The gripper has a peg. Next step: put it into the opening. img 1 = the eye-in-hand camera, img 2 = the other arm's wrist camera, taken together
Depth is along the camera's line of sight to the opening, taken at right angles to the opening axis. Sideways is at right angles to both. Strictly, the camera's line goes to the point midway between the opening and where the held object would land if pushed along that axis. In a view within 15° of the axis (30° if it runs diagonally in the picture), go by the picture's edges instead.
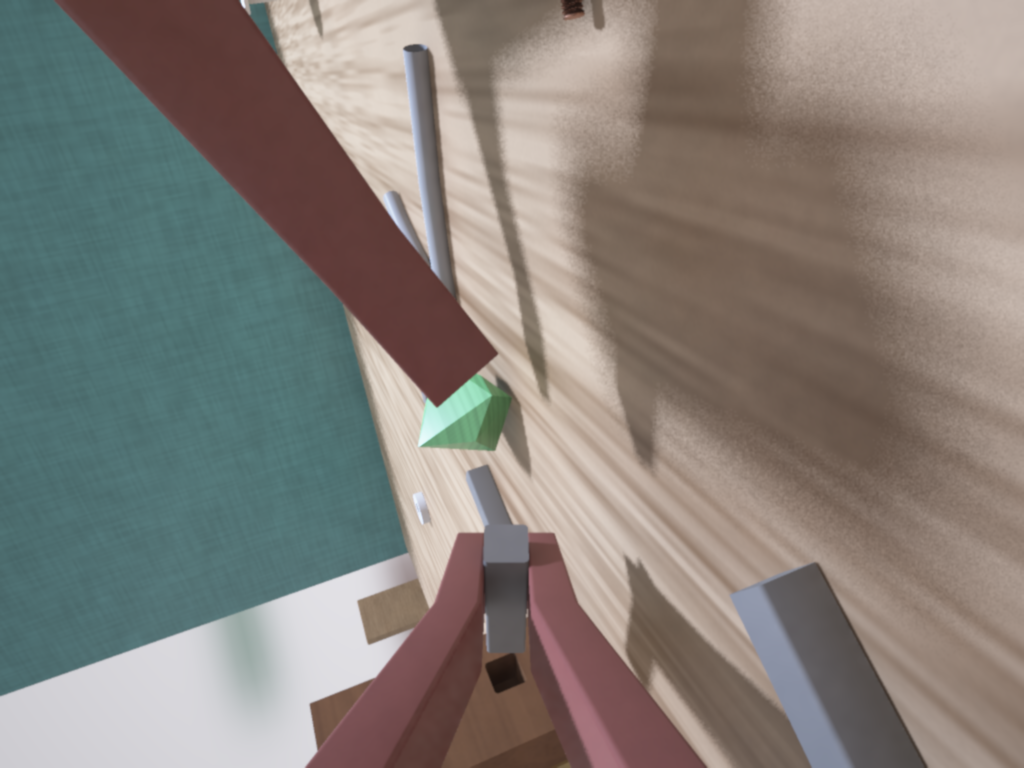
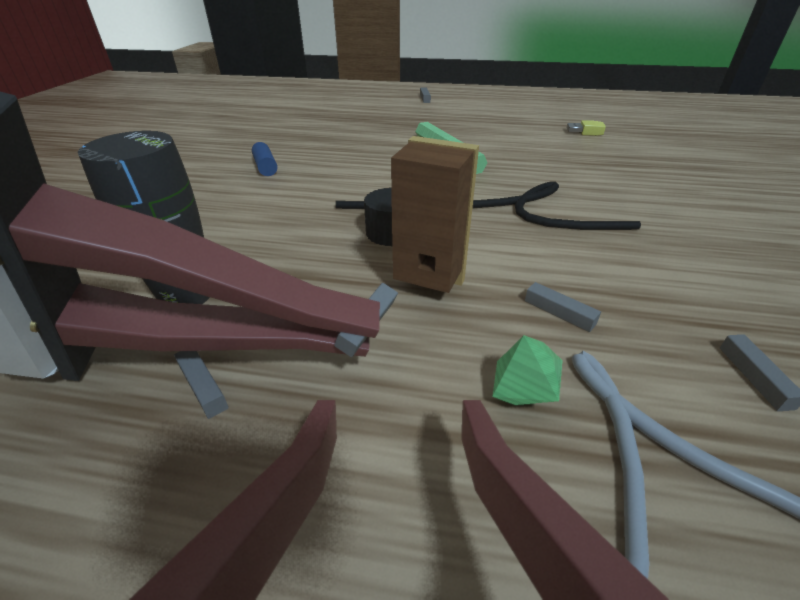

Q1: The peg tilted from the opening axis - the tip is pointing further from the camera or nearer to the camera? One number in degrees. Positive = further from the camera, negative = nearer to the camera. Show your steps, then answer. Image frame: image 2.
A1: Tip at (387, 293)
30 mm back along its center line: (349, 341)
If it were straight, that would be at (352, 340)
The difference has a component of 2.8 px further from the camera
At about 1.68 px/mm, that's 2.8 / 1.68 = 1.7 mm
Its rear end leans asin(1.7 / 30) = 3° that way, so its tip points nearer to the camera
Final answer: -3
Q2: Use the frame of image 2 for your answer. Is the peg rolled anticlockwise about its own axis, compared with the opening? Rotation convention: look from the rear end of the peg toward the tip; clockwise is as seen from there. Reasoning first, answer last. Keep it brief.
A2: Across its tip, its midline runs from (379, 288) to (395, 298)
Matched to the opening, that would run from (378, 290) to (395, 296)
So it's rolled about 22° clockwise
Final answer: No
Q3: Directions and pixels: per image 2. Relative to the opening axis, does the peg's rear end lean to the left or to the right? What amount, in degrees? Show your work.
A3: Tip at (387, 293)
30 mm back along its center line: (349, 341)
If it were straight, that would be at (352, 340)
The difference has a component of 2.5 px to the left
At about 2.75 px/mm, that's 2.5 / 2.75 = 0.9 mm
Its rear end leans asin(0.9 / 30) = 2° that way, so its tip points to the right
Final answer: 2 degrees left
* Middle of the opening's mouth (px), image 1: (505, 672)
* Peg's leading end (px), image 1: (506, 634)
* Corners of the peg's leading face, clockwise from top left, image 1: (487, 617), (524, 617), (525, 652), (486, 652)
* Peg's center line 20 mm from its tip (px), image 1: (506, 582)
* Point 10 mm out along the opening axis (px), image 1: (503, 651)
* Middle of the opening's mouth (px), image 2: (426, 262)
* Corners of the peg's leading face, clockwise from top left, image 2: (381, 282), (398, 292), (392, 304), (376, 294)
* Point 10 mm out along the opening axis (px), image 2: (418, 274)
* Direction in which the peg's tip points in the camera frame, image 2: [0.45, -0.59, 0.67]
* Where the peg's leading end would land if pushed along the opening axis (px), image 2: (413, 258)
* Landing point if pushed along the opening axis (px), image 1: (512, 698)
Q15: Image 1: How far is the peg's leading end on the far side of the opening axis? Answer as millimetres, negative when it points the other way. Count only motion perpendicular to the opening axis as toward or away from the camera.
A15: -6.6
